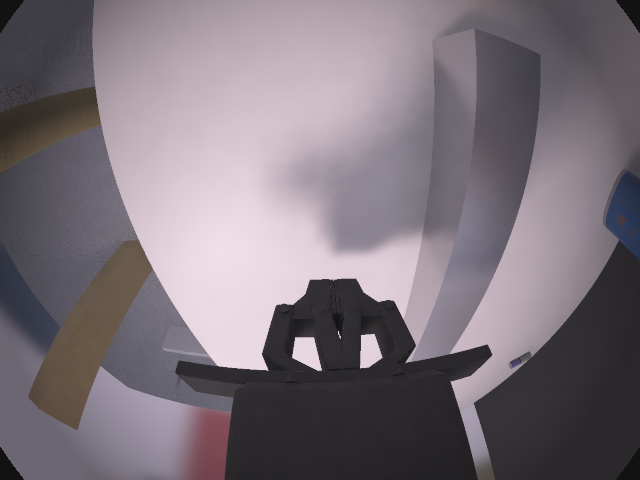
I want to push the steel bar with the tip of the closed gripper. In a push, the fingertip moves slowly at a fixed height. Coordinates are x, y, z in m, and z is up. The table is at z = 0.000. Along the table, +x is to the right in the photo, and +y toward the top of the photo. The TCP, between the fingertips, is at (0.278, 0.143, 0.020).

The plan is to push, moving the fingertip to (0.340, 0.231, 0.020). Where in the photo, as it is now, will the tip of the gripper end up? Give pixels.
(493, 113)

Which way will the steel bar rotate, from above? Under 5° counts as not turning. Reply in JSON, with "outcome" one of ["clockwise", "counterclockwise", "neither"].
{"outcome": "clockwise"}
